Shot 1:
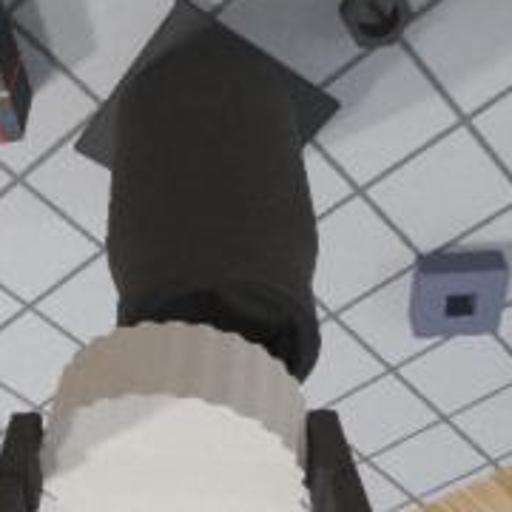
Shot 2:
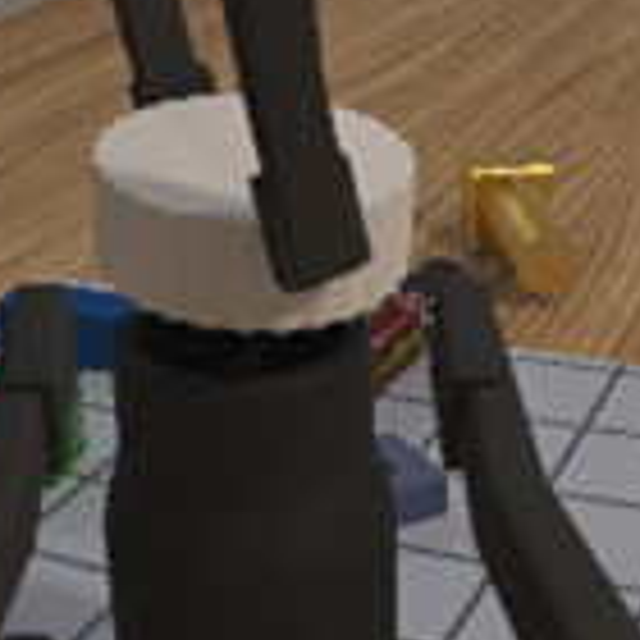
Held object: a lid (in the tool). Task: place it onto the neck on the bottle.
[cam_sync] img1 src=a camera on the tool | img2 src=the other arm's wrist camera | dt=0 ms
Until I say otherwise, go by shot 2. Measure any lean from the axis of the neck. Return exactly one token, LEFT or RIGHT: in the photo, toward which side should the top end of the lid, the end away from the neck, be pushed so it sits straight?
LEFT

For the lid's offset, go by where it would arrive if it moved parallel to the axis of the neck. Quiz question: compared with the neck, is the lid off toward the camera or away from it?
Toward it

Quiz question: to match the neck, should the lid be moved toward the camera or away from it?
Away from it

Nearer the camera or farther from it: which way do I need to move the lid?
Farther from it.

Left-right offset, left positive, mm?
-2 mm

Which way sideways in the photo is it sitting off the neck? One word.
right

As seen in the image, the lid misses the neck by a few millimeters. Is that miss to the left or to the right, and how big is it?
To the right, 2 mm

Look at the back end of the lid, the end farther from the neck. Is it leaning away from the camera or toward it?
Toward it
